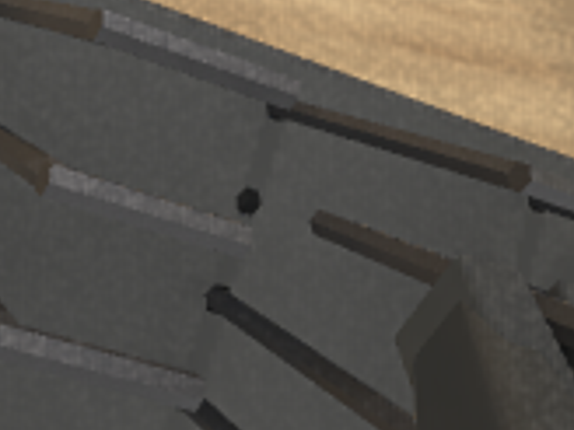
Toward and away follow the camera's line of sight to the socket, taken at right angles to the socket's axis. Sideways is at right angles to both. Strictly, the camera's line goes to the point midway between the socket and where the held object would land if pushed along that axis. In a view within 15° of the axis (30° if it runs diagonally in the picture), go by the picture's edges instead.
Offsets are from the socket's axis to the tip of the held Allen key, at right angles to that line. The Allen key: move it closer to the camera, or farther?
Farther
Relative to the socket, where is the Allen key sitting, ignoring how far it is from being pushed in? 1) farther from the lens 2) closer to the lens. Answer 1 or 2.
2
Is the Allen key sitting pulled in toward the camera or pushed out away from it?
Pulled in toward the camera, 7.6 mm.
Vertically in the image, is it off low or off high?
High
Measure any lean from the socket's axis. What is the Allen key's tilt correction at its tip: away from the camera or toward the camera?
The tip needs 7° toward the camera.
